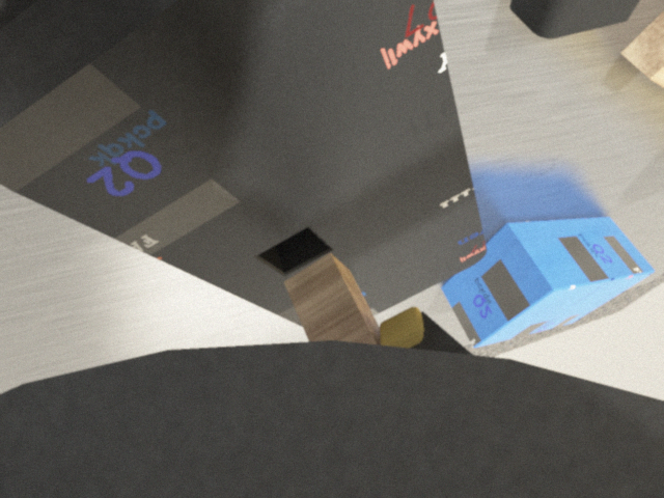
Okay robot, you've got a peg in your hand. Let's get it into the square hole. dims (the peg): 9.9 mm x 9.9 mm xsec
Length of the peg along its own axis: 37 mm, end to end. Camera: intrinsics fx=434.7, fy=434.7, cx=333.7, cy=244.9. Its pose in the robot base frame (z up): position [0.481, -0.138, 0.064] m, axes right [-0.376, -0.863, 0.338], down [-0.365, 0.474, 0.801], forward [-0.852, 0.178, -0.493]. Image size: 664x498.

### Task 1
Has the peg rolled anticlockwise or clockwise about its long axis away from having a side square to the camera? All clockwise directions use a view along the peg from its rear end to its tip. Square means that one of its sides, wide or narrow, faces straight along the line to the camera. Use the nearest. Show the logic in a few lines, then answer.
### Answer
Across its tip, its midline runs from (296, 289) to (340, 262)
Square to the camera, that would run from (294, 287) to (342, 264)
So it's rolled about 14° anticlockwise
Answer: anticlockwise

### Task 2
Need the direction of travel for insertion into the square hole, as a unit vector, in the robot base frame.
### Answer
[0.00, 0.00, -1.00]

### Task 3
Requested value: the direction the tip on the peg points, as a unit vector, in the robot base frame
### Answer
[0.00, 0.07, -1.00]

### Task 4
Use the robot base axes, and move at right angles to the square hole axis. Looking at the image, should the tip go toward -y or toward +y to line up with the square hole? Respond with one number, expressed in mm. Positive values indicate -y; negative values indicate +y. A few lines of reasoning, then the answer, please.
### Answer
Move to the right ≈ -2.5 mm, along [-0.29, -0.96, 0.00]
Move further from the camera ≈ 2.5 mm, along [-0.96, 0.29, 0.00]
y: -2.5 × -0.96 + 2.5 × 0.29 = 3.1 mm
Answer: -3.1

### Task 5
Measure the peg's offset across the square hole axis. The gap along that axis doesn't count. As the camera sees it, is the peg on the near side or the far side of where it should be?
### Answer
the near side

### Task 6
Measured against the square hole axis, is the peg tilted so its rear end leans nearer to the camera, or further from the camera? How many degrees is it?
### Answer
nearer, 1 deg
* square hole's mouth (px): (295, 253)
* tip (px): (318, 276)
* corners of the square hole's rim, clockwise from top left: (257, 256), (307, 228), (331, 249), (285, 274)
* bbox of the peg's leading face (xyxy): [283, 252, 349, 296]
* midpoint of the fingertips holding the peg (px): (361, 353)
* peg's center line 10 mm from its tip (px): (340, 321)
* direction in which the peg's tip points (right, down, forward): [-0.40, -0.77, 0.50]

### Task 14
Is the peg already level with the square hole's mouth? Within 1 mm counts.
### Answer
no
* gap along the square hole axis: 7.8 mm
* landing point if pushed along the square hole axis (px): (305, 242)
